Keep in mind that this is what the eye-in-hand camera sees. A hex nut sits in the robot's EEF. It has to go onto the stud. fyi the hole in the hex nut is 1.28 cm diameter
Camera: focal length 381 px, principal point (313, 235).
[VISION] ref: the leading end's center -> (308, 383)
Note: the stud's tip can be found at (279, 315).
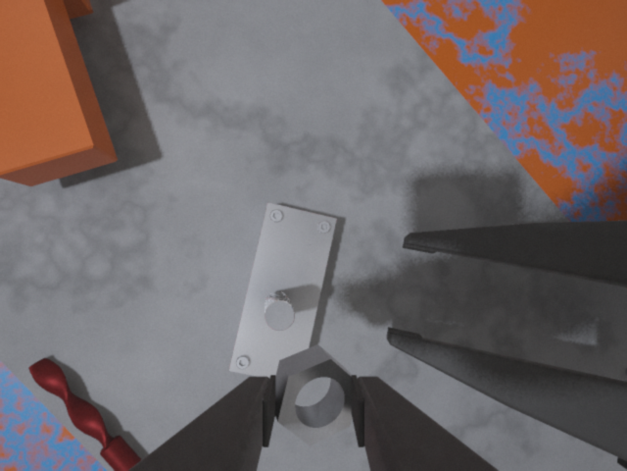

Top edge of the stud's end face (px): (279, 300)
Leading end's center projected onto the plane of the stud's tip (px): (296, 345)
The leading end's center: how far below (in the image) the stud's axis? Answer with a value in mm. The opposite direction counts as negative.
11.4
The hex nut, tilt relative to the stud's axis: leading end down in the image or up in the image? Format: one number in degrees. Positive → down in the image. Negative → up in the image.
-7
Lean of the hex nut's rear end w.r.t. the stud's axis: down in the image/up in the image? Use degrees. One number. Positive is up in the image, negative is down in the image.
-7
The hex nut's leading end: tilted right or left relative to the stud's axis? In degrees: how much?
Left, 11°
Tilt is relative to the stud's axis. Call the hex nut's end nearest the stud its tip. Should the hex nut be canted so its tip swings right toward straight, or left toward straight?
Right
